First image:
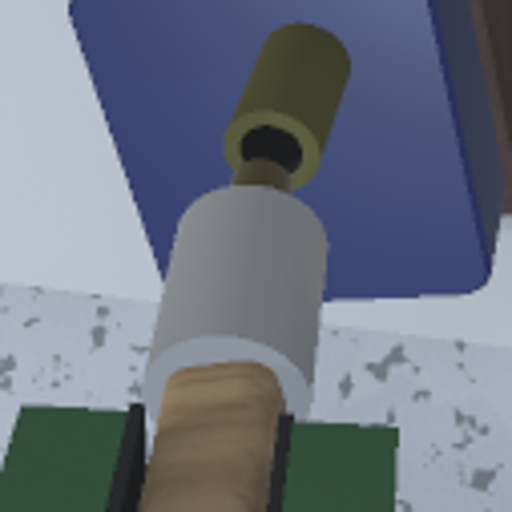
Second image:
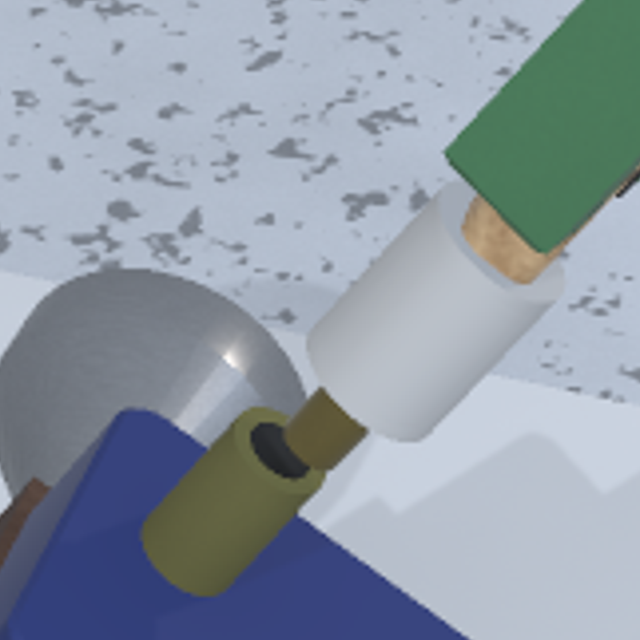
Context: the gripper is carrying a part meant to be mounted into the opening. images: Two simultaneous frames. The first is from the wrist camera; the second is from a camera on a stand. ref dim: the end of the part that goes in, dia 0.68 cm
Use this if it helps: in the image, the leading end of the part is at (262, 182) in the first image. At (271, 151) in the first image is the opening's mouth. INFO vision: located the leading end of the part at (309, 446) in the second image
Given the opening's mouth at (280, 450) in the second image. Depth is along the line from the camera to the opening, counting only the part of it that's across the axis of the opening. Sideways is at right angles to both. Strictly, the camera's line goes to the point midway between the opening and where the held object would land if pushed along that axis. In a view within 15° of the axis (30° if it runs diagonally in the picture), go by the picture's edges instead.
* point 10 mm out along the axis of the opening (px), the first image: (249, 208)
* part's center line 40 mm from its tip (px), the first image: (215, 463)
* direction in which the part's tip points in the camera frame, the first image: [0.01, -0.55, 0.83]
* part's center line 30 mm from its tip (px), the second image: (489, 255)
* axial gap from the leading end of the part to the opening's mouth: 3.2 mm
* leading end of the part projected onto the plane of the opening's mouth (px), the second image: (292, 465)
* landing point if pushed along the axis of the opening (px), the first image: (269, 165)
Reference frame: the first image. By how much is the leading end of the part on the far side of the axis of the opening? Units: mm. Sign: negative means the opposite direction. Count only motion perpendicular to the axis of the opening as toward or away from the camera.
1.9
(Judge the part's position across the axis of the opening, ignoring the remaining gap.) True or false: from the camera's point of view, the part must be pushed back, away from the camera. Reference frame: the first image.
False
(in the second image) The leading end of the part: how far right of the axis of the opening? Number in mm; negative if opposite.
1.9
